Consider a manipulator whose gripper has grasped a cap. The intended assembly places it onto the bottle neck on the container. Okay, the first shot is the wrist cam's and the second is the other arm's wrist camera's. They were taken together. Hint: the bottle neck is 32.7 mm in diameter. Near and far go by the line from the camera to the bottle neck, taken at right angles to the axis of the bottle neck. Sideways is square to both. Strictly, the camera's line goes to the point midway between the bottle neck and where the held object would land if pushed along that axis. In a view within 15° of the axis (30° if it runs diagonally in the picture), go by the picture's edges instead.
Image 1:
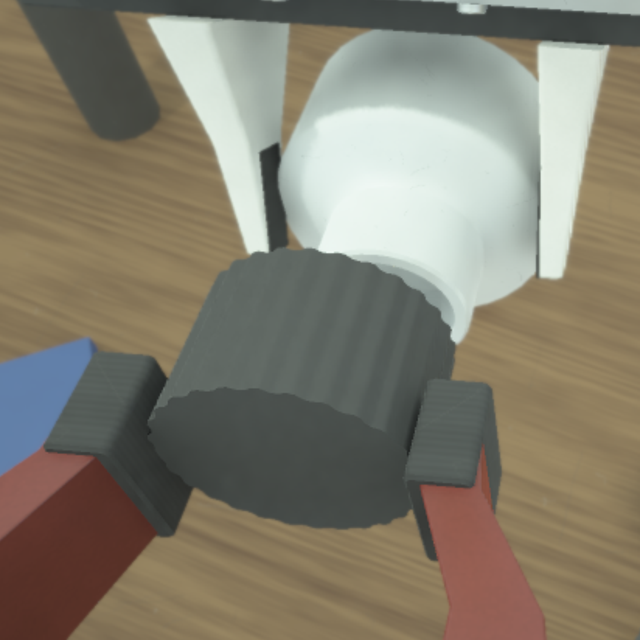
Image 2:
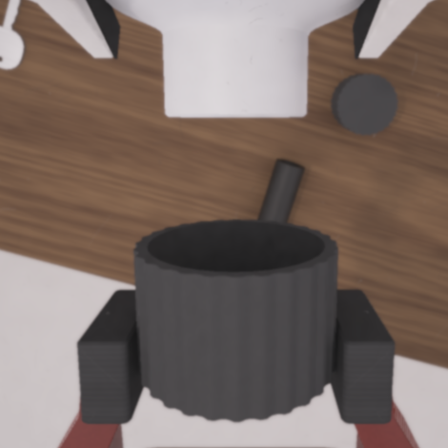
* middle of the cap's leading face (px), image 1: (335, 333)
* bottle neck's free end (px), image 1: (387, 309)
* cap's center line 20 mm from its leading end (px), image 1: (299, 438)
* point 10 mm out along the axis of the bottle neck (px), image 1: (375, 349)
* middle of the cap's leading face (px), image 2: (236, 242)
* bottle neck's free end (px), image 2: (236, 116)
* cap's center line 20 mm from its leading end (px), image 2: (237, 337)
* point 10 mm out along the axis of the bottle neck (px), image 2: (236, 158)
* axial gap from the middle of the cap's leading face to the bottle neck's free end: 24.1 mm
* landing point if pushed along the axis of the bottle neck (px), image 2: (236, 118)
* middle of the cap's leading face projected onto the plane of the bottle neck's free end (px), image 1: (370, 228)
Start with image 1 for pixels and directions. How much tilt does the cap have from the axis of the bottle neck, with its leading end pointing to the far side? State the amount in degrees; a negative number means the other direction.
0
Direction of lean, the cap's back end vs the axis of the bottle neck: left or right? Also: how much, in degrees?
0°
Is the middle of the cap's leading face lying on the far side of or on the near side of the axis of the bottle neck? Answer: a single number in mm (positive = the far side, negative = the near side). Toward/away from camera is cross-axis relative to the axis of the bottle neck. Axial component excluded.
-21.1
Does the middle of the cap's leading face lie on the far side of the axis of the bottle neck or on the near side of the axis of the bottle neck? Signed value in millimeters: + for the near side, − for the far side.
21.1
